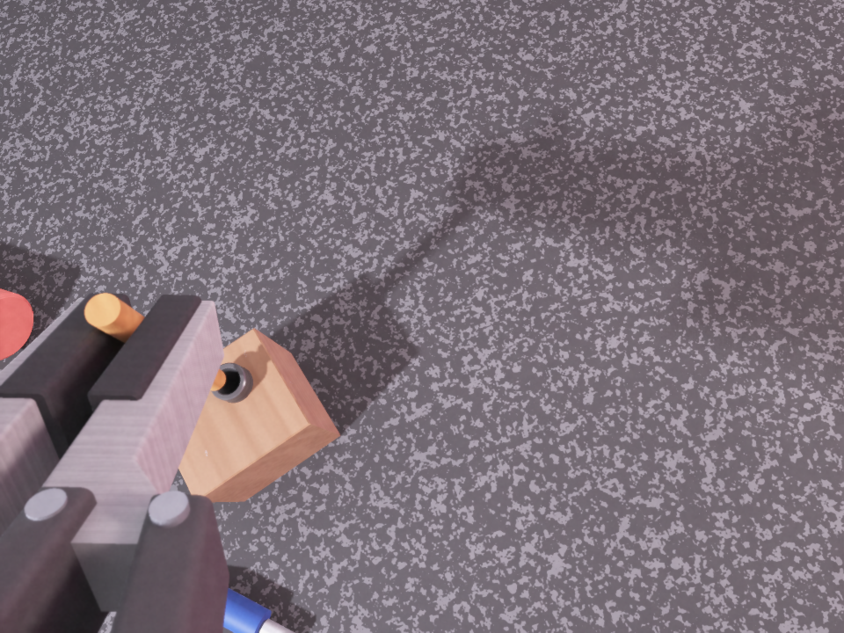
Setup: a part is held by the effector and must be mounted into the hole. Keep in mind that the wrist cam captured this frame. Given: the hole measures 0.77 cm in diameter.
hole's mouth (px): (227, 380)
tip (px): (214, 379)
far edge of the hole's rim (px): (215, 376)
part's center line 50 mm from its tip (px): (133, 329)
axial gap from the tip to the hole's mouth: 6.2 mm
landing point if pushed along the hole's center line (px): (224, 383)
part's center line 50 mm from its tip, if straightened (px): (98, 332)
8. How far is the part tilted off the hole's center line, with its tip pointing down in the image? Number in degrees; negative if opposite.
+4
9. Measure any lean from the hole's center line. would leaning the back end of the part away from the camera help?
yes
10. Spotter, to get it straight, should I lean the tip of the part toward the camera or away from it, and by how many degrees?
Toward the camera, 7°
